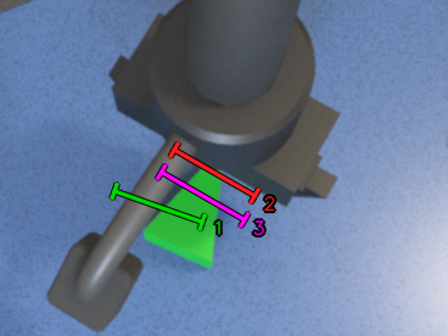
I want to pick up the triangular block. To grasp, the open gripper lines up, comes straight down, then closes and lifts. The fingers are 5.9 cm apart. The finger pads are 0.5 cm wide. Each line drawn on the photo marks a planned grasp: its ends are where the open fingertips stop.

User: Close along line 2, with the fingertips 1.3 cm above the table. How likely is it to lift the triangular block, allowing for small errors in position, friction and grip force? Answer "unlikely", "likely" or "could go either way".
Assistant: likely
